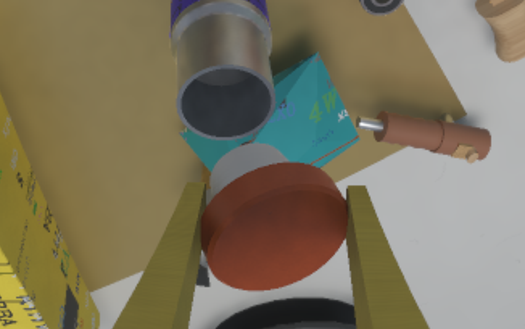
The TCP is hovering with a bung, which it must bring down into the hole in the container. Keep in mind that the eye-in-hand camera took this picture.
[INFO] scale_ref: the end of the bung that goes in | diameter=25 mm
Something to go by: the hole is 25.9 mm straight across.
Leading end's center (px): [247, 173]
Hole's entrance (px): [226, 104]
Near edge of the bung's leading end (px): [244, 144]
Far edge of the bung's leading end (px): [250, 200]
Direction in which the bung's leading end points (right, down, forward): [-0.33, -0.44, 0.83]
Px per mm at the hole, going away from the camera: 2.7
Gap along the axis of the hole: 27.7 mm
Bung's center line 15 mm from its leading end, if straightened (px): [252, 218]
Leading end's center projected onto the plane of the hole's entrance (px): [240, 103]

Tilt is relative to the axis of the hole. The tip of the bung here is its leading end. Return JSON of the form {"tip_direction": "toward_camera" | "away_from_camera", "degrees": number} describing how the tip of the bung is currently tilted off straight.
{"tip_direction": "away_from_camera", "degrees": 3}

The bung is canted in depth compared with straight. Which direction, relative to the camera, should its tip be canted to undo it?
Toward the camera

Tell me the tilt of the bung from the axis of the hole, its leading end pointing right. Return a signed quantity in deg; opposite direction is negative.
-14
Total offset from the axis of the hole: 4.0 mm
